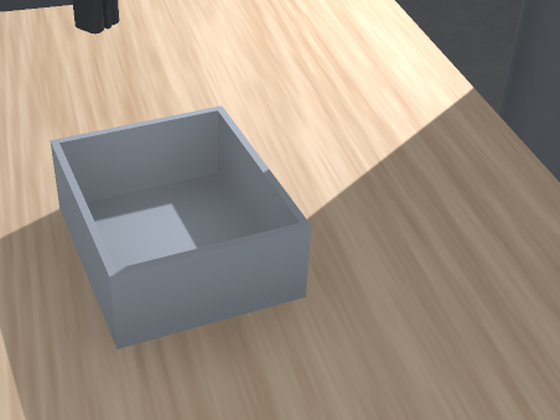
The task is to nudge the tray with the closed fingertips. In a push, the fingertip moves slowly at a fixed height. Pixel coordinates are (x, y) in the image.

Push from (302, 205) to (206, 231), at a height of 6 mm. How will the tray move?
It slides along with almost no turn.
